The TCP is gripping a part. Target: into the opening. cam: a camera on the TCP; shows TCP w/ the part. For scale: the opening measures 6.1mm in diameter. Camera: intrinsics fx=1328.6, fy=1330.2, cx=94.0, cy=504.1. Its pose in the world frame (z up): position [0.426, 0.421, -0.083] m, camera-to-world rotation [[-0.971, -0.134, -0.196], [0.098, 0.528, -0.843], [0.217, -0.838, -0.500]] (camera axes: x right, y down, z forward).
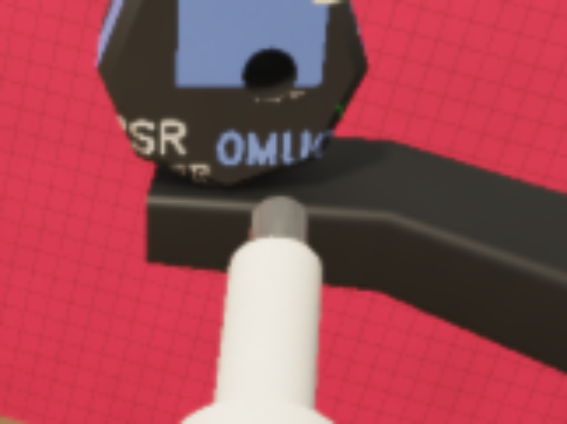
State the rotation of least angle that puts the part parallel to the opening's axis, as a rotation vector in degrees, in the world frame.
[12, -1, 3]
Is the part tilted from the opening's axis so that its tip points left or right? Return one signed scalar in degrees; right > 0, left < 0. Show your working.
Tip at (280, 217)
20 mm back along its center line: (268, 358)
If it were straight, that would be at (292, 328)
The difference has a component of 28.1 px left
At about 11.06 px/mm, that's 28.1 / 11.06 = 2.5 mm
Its rear end leans asin(2.5 / 20) = 7° that way, so its tip points right
Answer: 7
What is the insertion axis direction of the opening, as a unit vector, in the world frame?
[-0.10, -0.98, 0.19]
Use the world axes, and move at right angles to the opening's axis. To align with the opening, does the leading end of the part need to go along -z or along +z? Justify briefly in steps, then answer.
Move right ≈ 0.7 mm, along [-0.90, 0.17, 0.39]
Move farther from the camera ≈ -3.6 mm, along [-0.41, -0.13, -0.90]
z: 0.7 × 0.39 + -3.6 × -0.9 = 3.5 mm
Answer: +z
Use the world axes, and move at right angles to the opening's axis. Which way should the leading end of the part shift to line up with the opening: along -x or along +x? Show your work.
Move right ≈ 0.7 mm, along [-0.90, 0.17, 0.39]
Move farther from the camera ≈ -3.6 mm, along [-0.41, -0.13, -0.90]
x: 0.7 × -0.9 + -3.6 × -0.41 = 0.8 mm
Answer: +x
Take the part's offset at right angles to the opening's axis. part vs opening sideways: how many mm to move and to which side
0.7 mm, right
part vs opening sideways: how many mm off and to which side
0.7 mm, left
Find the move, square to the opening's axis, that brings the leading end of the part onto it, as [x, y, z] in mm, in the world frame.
[0.9, 0.6, 3.5]
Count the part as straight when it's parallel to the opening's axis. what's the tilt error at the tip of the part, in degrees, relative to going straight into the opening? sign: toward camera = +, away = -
+10°
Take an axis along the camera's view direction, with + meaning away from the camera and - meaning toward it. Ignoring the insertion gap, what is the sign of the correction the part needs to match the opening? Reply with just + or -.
-
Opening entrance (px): (269, 75)
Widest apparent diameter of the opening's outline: 54 px
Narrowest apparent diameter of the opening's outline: 50 px
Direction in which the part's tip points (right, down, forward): [0.14, -0.78, 0.61]
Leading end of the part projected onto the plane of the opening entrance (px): (267, 105)
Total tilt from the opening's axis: 12°
